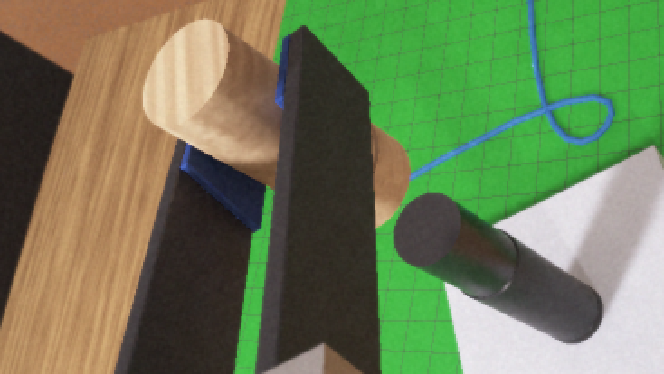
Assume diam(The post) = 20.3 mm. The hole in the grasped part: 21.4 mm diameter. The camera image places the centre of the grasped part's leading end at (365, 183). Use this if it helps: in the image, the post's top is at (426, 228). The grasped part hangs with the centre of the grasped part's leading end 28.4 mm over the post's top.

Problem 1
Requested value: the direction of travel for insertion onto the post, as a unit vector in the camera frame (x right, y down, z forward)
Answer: [0.64, 0.48, 0.61]
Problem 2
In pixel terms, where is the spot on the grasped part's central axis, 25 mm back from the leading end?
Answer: (299, 143)
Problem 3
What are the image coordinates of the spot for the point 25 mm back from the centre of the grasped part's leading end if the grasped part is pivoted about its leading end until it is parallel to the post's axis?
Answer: (299, 142)
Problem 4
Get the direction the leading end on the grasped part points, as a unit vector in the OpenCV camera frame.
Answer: [0.63, 0.47, 0.61]
